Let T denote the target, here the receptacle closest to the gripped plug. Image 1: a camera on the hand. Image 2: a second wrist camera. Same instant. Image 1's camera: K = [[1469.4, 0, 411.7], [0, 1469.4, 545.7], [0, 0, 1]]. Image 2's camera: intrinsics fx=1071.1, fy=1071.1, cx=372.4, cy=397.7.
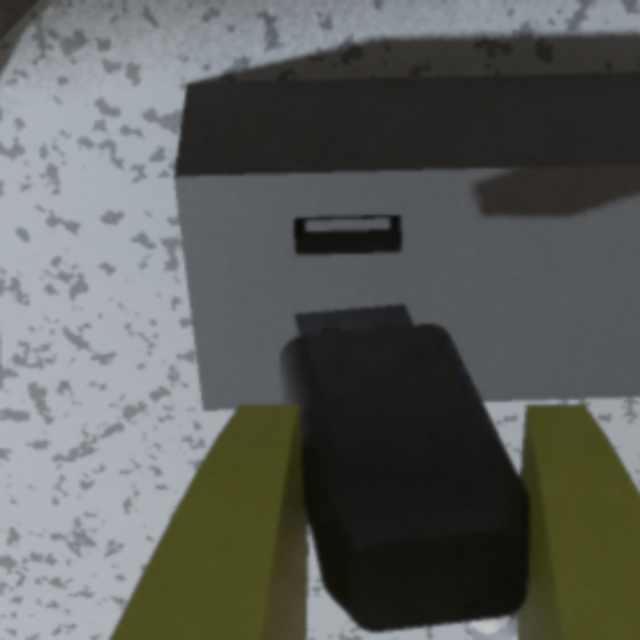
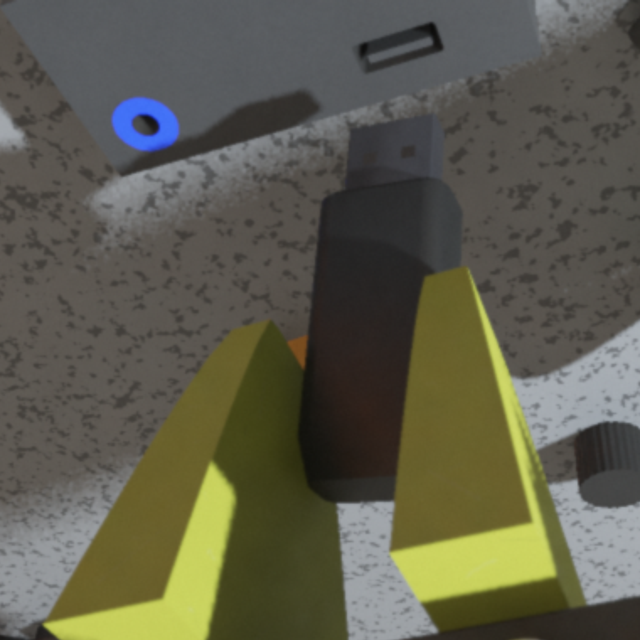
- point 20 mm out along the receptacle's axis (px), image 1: (351, 335)
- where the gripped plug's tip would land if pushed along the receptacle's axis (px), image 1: (347, 236)
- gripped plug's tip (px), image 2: (397, 129)
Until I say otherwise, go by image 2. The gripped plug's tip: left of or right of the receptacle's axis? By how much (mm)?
0 mm
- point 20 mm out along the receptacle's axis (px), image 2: (397, 138)
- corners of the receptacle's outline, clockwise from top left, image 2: (350, 46), (434, 20), (445, 50), (363, 74)
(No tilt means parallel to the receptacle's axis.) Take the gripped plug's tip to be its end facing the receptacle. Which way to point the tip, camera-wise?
Away from the camera.
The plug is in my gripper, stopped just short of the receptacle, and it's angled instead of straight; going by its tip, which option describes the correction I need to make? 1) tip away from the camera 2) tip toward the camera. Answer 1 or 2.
1
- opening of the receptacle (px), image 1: (348, 235)
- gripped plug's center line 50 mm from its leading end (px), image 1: (438, 576)
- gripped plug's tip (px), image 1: (350, 327)
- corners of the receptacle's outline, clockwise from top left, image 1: (292, 217), (402, 214), (402, 252), (295, 255)
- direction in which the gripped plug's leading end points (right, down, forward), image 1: [-0.17, -0.51, 0.84]
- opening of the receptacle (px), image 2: (397, 48)
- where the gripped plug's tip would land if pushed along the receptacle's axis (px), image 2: (397, 47)
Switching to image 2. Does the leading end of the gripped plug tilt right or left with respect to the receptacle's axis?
right
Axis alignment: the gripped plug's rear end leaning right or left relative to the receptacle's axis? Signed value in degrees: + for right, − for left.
-3
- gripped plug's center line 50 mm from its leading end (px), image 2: (372, 483)
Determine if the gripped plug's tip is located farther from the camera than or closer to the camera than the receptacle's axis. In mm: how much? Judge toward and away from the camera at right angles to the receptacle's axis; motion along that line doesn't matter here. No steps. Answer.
0 mm
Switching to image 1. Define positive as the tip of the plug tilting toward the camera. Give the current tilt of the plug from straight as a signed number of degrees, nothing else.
-12
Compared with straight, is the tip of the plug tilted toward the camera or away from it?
The tip is tilted 12° away from the camera.
